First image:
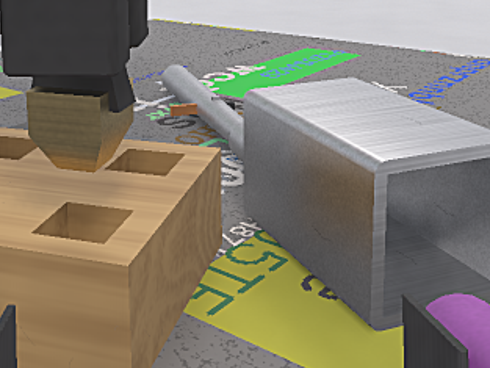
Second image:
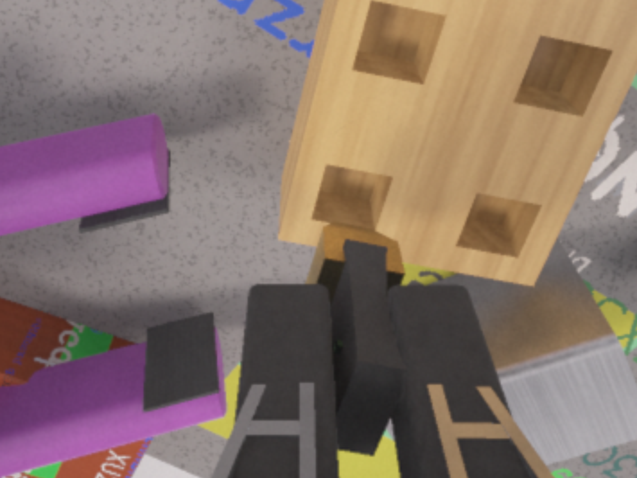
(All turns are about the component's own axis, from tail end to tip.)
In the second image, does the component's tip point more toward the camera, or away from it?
away

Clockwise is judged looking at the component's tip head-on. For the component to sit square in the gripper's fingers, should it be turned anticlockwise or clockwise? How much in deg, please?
clockwise, 14°
